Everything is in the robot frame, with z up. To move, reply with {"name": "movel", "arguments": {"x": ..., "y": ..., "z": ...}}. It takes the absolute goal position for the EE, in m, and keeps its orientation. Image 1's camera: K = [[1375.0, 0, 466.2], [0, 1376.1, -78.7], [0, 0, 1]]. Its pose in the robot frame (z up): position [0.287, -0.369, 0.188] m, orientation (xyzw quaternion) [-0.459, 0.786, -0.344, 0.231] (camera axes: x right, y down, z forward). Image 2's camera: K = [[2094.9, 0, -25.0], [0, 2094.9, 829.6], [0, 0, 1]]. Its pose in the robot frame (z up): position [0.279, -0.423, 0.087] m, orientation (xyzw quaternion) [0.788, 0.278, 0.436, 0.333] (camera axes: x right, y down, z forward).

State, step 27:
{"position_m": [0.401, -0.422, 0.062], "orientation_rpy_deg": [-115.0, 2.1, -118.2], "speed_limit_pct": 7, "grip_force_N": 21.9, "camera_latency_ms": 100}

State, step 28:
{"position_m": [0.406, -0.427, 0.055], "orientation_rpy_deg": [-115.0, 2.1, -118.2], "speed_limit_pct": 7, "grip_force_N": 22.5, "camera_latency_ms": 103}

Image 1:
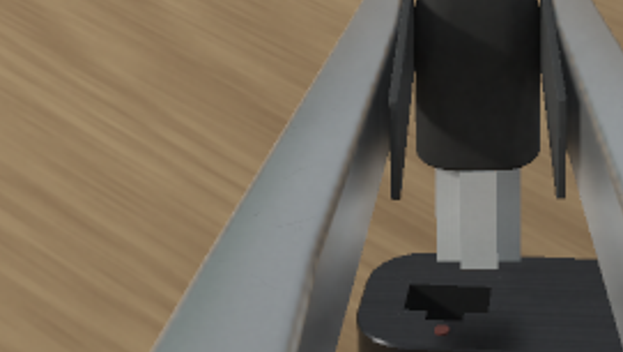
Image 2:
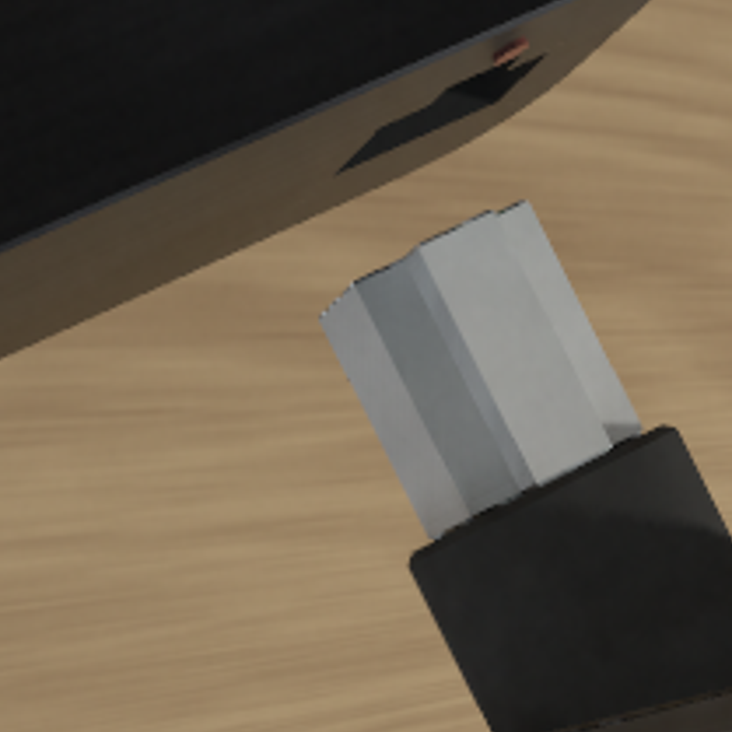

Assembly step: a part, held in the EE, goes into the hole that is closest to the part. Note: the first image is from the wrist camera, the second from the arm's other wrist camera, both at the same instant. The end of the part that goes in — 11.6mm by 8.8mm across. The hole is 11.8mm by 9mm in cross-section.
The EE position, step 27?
[0.401, -0.422, 0.062]

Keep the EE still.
{"name": "movel", "arguments": {"x": 0.406, "y": -0.427, "z": 0.055}}
